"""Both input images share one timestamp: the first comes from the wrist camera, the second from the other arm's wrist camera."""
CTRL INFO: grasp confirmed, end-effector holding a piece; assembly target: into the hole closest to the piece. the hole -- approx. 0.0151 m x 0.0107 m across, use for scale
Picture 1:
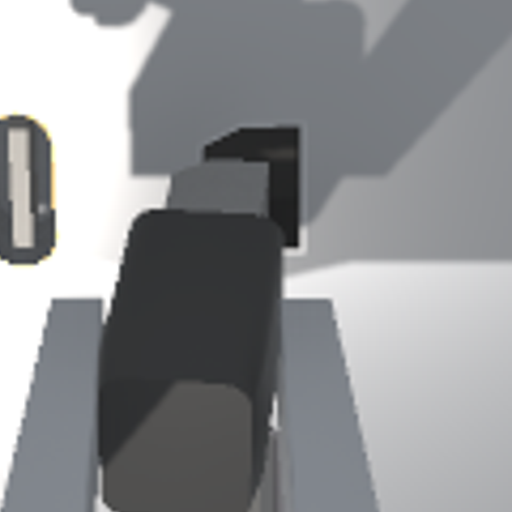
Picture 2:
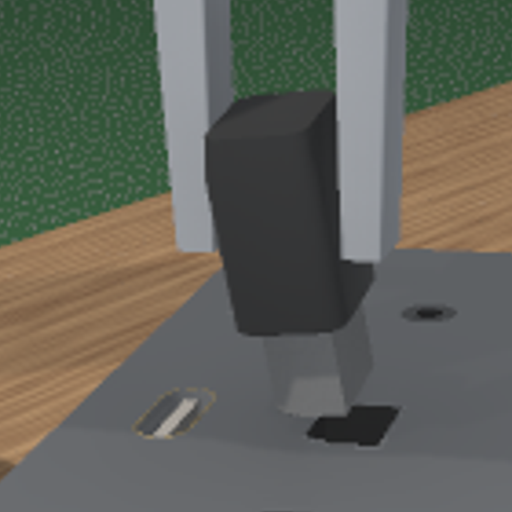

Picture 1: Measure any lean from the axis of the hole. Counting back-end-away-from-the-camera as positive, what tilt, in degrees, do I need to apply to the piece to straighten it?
-7 degrees
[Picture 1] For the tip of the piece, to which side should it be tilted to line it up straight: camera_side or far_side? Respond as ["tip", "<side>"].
["tip", "far_side"]
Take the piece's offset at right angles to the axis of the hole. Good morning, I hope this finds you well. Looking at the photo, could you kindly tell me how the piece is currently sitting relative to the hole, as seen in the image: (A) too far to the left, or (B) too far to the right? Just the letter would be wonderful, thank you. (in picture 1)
A
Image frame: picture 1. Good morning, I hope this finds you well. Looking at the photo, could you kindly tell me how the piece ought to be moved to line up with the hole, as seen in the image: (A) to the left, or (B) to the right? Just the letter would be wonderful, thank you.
B
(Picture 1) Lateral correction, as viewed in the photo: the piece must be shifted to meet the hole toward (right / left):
Right
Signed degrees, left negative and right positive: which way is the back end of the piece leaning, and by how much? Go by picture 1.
-7°
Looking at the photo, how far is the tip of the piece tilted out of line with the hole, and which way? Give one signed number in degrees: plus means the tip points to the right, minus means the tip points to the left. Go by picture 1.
7°
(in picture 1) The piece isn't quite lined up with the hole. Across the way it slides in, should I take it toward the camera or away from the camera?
toward
